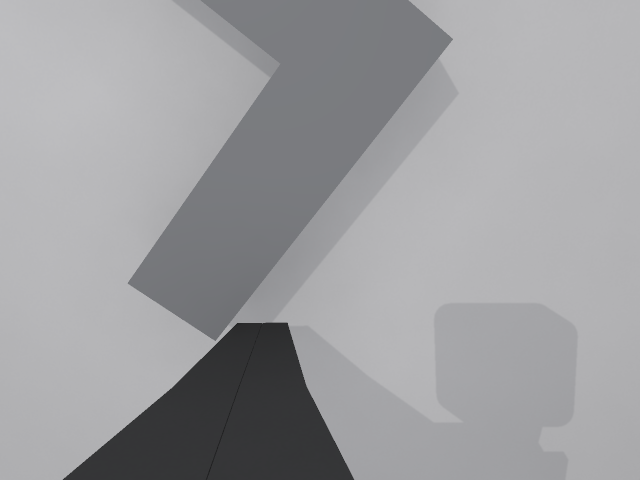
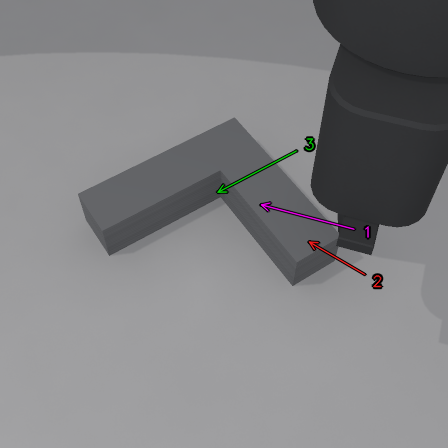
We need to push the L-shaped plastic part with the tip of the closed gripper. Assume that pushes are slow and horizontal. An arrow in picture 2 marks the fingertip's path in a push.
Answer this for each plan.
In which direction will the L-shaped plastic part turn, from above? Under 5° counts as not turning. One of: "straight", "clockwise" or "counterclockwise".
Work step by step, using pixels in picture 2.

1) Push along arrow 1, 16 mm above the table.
Center of mass: (215, 196)
Path: (354, 229) to (261, 204)
The line of the push goes through the center of mass.
The fingertip meets that side 51° from head-on, so it slides along it, and the force ends up left of the center of mass.
That turns it clockwise.
Answer: clockwise
